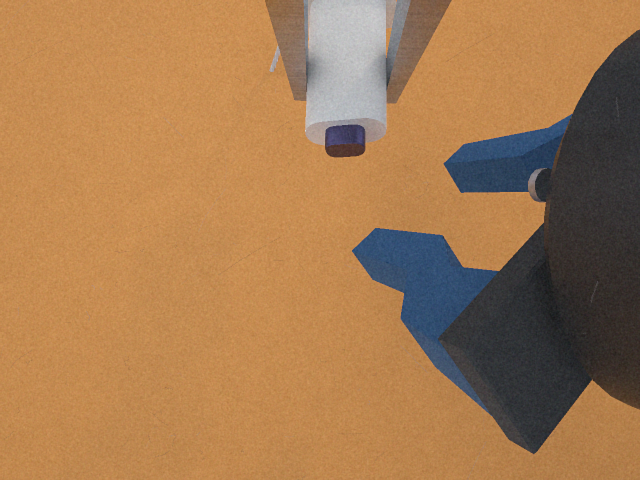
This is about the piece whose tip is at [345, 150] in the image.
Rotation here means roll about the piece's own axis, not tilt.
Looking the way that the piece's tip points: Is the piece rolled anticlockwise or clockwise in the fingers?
Clockwise
